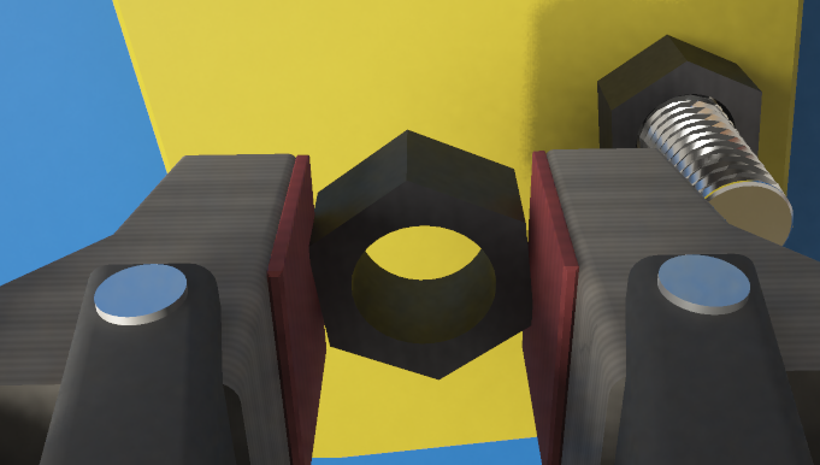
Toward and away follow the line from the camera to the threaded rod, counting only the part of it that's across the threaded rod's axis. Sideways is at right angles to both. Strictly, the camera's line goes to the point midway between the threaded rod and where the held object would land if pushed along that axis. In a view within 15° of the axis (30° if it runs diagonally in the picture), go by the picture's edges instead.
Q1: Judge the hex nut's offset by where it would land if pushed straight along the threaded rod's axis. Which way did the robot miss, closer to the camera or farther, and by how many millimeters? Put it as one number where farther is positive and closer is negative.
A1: -13.4 mm
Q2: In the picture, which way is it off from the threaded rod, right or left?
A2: left
